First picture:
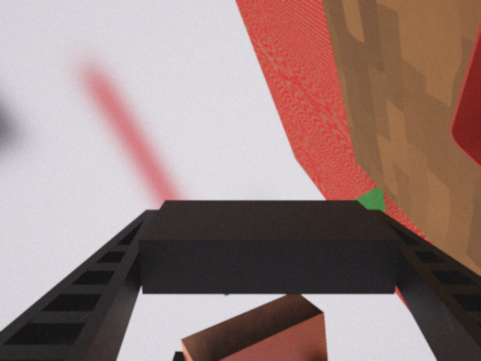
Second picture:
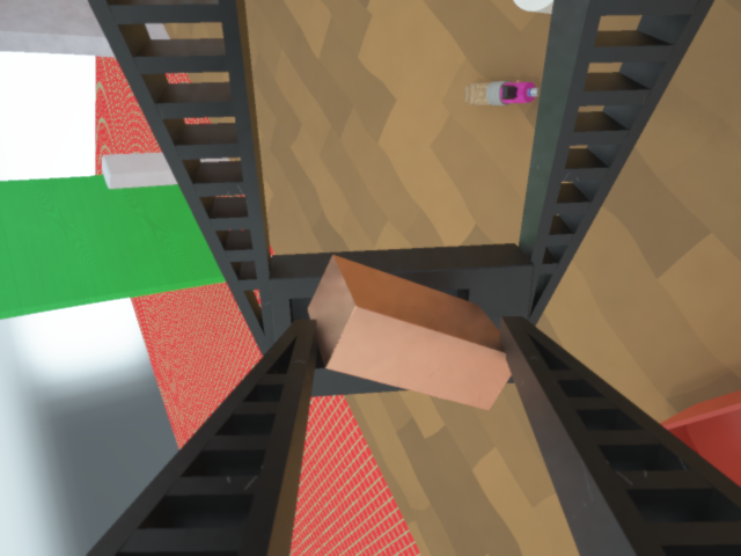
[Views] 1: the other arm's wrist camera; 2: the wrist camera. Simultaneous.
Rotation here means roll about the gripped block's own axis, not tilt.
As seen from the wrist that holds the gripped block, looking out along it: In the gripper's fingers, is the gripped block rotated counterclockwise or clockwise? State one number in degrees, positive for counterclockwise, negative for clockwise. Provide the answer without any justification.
-26.5
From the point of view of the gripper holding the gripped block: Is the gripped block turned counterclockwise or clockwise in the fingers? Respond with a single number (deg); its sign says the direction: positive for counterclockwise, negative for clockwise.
-26.5
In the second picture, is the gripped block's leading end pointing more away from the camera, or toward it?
away
